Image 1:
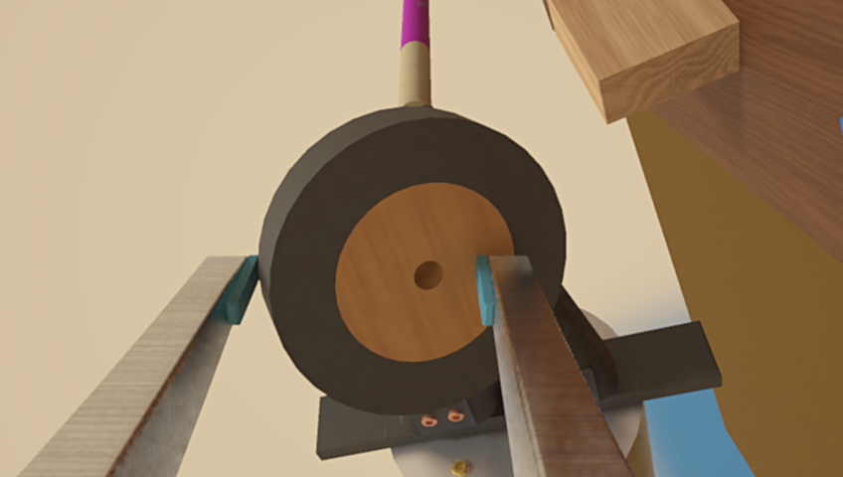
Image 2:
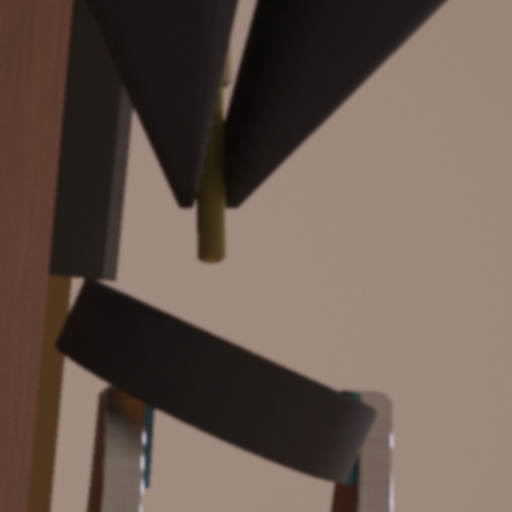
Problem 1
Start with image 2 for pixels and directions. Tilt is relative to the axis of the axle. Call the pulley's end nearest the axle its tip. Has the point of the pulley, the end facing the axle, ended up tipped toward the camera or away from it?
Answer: Toward the camera
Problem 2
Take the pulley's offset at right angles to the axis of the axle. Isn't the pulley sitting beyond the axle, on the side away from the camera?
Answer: No
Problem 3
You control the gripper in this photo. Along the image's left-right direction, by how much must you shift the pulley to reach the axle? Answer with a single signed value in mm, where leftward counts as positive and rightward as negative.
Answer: +3 mm
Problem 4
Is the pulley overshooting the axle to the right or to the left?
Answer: right
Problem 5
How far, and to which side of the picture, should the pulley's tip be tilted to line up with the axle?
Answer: 26° to the left
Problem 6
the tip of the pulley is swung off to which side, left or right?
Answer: right
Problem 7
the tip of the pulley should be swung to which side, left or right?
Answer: left
